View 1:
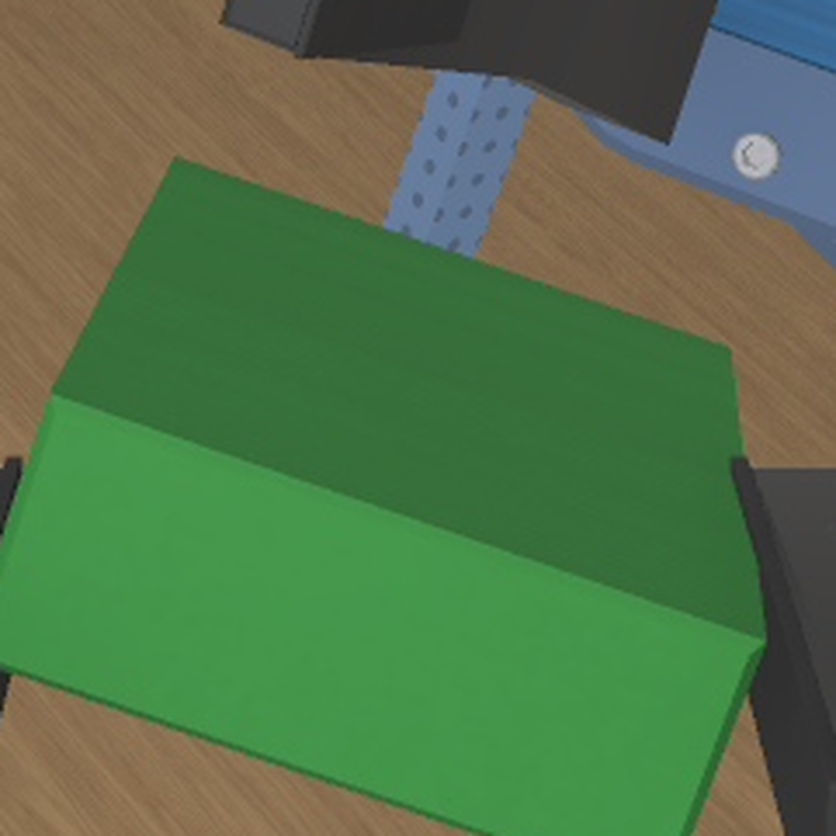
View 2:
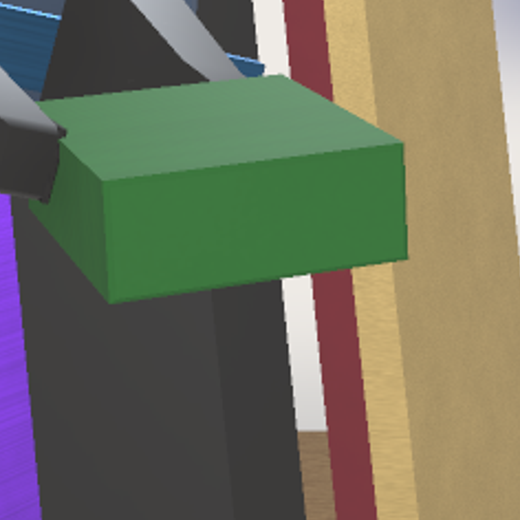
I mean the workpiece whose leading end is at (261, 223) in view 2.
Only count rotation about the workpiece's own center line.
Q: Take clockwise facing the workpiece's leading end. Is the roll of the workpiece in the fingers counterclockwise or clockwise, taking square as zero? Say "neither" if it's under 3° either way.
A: counterclockwise
